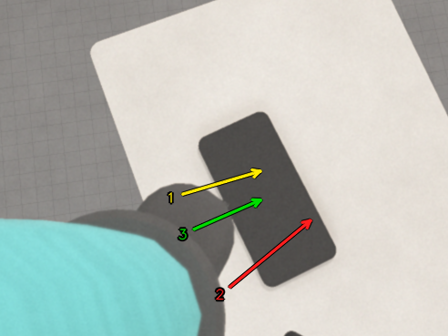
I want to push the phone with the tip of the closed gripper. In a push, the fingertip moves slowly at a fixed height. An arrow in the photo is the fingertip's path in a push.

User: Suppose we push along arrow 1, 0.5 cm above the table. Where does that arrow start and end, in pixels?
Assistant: From (182, 194) to (260, 171)

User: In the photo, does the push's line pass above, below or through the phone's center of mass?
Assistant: Above it

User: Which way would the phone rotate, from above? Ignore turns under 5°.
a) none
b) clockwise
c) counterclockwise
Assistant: b
